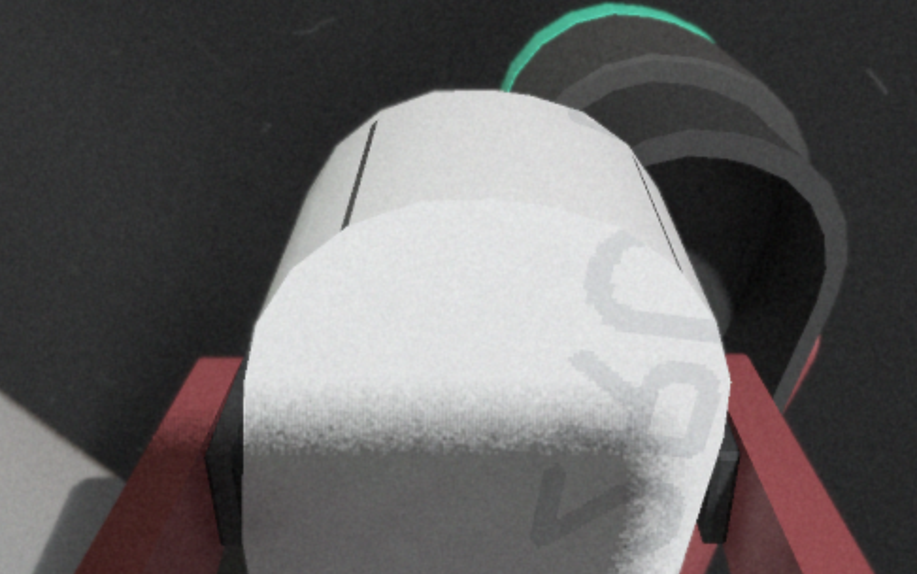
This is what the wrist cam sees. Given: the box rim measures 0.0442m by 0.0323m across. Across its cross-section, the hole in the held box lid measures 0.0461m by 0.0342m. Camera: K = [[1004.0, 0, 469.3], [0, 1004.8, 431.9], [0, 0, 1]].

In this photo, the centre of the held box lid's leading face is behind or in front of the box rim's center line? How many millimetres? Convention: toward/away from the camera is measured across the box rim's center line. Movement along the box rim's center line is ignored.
in front, 9.4 mm

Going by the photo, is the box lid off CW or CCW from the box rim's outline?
It's off 6.2° CCW.

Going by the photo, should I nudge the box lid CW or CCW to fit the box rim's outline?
Nudge it 6.2° CW.

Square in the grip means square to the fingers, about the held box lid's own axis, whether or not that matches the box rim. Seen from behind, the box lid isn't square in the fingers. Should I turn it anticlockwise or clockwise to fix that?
anticlockwise

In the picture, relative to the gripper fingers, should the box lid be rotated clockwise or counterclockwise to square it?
It should be rotated counterclockwise.
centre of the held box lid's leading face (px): (474, 329)
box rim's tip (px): (674, 330)
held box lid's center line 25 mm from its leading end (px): (474, 466)
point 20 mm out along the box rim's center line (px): (717, 422)
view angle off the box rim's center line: 28.8°
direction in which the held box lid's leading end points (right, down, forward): [0.00, -0.55, 0.84]
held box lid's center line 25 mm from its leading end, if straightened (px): (484, 458)
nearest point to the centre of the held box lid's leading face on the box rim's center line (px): (684, 350)
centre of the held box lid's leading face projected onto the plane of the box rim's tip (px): (472, 309)
